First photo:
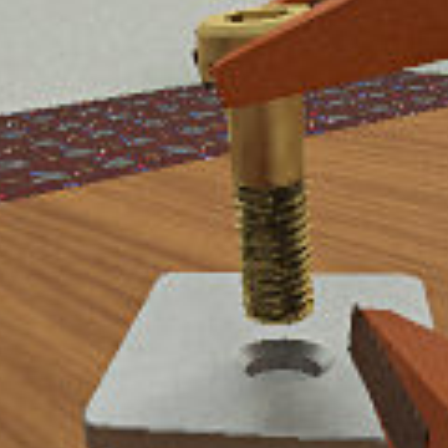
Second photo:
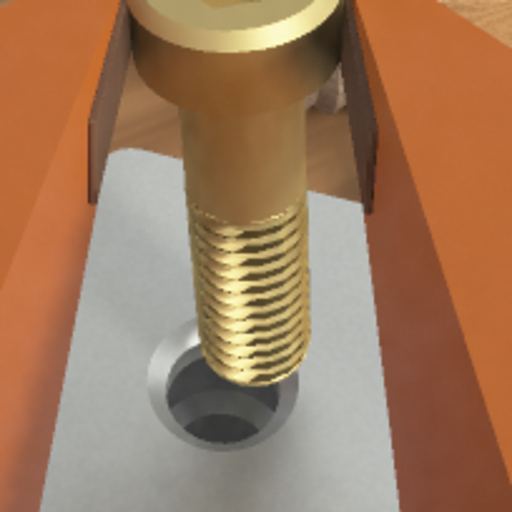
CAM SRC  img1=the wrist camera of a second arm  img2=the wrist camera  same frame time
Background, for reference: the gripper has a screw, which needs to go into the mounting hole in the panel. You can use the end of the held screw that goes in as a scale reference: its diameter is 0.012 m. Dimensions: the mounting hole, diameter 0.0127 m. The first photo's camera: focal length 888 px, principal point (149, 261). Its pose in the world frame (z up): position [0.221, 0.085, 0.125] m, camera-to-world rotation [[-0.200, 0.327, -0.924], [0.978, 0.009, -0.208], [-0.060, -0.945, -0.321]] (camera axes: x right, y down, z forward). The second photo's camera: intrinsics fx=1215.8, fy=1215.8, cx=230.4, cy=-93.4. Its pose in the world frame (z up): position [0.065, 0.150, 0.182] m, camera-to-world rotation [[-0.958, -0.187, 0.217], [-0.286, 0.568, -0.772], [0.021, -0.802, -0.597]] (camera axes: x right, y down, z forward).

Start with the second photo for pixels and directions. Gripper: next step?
Tilt the screw's upper end 4° right and 4° to the near side, pivoting on its lower end. Shift the screw 3.3 mm left. Then push it straight in.

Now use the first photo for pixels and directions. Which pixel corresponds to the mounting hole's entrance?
(283, 359)

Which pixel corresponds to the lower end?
(278, 310)

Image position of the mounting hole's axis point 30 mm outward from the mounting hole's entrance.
(280, 183)

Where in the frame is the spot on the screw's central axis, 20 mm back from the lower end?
(270, 197)

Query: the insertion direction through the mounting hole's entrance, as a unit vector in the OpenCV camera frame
[0.06, 0.95, 0.32]

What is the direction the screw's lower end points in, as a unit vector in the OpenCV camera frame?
[0.12, 0.91, 0.39]

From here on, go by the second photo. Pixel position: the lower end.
(255, 340)

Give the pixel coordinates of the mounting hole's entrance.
(223, 379)

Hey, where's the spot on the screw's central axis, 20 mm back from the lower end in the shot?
(247, 207)

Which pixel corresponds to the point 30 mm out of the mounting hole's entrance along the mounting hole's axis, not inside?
(228, 199)

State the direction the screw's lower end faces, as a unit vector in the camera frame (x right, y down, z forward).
[0.05, 0.84, 0.54]

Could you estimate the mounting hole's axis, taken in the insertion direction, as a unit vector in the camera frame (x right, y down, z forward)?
[-0.02, 0.80, 0.60]

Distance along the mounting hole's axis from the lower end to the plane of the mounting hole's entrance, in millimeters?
7.5 mm

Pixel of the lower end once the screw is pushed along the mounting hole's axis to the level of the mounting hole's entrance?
(253, 380)

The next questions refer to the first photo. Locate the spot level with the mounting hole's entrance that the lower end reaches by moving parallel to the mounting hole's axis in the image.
(279, 350)

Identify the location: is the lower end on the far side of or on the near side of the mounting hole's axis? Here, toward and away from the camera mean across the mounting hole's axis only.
far side

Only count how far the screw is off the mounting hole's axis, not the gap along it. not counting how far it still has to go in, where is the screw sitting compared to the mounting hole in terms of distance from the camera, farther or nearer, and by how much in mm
farther, 3.3 mm

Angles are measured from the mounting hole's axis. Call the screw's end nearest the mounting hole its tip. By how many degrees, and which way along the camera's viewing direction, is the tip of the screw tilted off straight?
5° away from the camera
